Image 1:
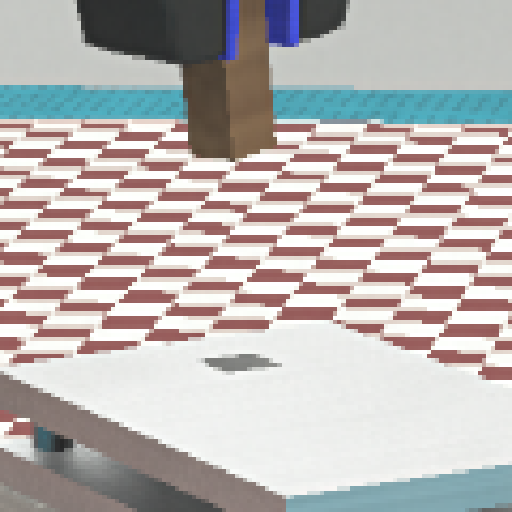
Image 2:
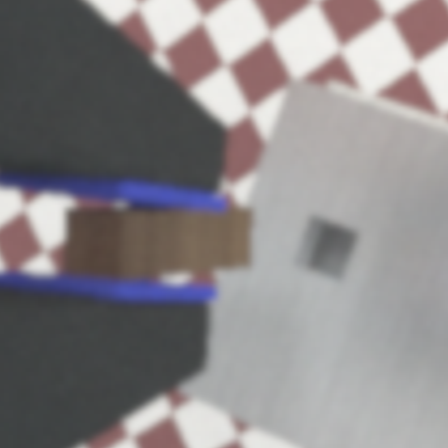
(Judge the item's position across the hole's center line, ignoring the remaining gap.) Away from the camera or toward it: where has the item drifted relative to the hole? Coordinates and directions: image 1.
Away from it

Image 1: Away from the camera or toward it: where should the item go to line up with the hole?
Toward it

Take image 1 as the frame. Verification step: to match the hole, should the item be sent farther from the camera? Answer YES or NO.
NO

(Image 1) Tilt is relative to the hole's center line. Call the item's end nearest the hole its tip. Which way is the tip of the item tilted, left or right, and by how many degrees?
Right, 5 degrees

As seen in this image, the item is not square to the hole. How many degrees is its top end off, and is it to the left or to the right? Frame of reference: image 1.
5 degrees, to the left
